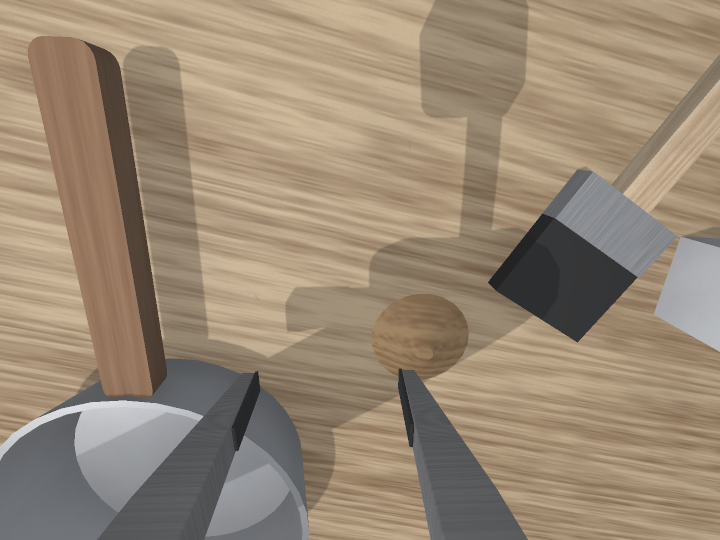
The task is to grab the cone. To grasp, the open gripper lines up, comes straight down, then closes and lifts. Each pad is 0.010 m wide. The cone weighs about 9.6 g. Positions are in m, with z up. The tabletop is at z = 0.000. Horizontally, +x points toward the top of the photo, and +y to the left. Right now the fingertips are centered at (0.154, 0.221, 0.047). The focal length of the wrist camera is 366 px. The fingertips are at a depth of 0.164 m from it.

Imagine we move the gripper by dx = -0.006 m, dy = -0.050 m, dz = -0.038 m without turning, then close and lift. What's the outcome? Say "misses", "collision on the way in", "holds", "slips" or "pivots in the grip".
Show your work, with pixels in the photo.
Open fingertips: (368, 346) and (479, 344)
Their height above the table: 0.009 m
Way in: clear.
The fingers overlap it by 0.008 m from their tips.
They meet a corner or a slope.
That's too steep for friction to hold.
Answer: slips
